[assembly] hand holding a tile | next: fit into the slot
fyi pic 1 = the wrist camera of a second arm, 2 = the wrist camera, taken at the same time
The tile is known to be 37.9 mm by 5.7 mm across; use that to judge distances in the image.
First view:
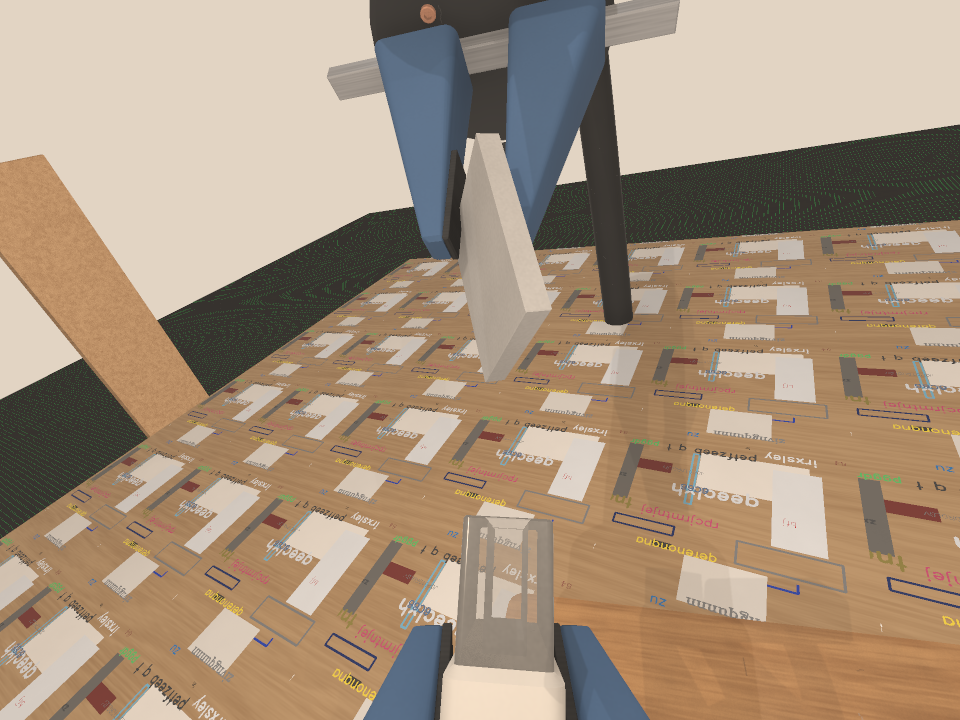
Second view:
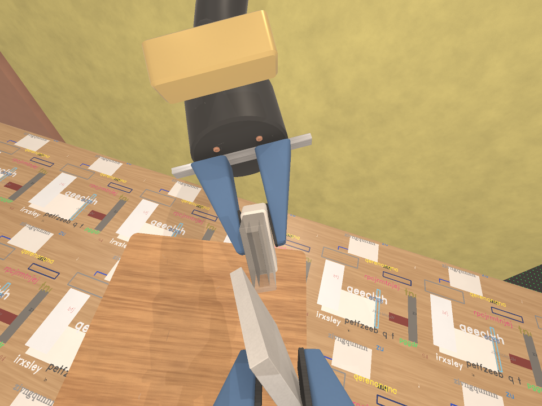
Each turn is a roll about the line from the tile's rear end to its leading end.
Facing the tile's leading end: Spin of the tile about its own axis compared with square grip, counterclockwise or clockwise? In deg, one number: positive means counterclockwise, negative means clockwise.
-26
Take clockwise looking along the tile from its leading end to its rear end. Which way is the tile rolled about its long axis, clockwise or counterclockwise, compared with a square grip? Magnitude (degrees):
clockwise, 26°
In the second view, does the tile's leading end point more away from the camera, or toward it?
away
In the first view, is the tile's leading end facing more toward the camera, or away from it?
toward
